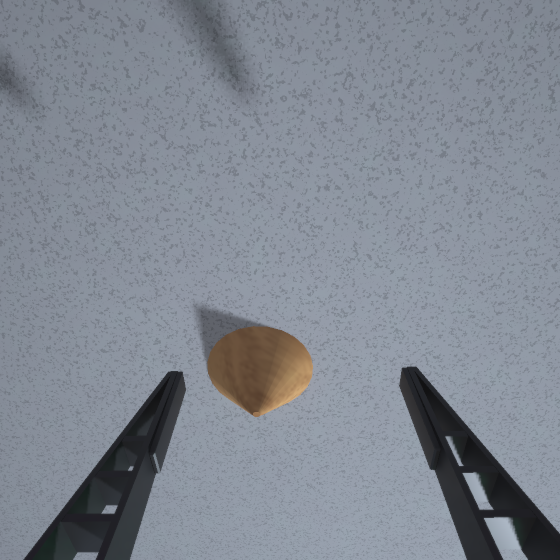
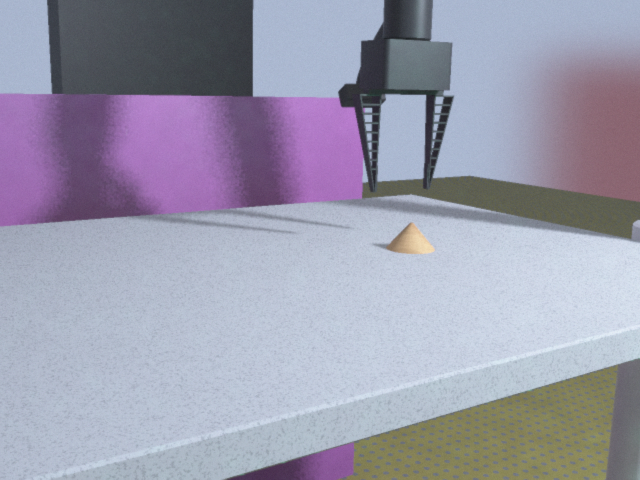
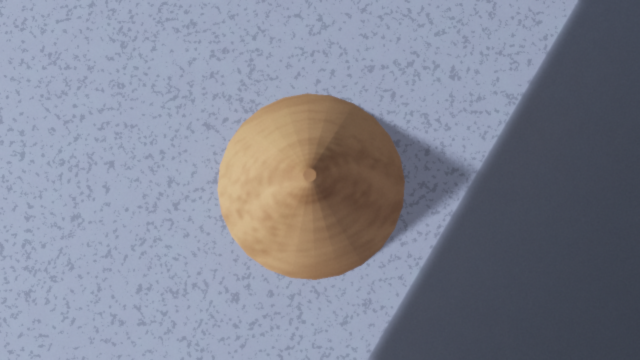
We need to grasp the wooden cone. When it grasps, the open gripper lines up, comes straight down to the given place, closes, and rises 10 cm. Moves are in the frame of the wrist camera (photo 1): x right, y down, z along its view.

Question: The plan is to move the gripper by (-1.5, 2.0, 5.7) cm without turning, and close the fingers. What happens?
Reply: It slips out of the fingers as they lift.

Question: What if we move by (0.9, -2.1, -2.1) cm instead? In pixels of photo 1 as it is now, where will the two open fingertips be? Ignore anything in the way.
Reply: (199, 326) and (458, 321)
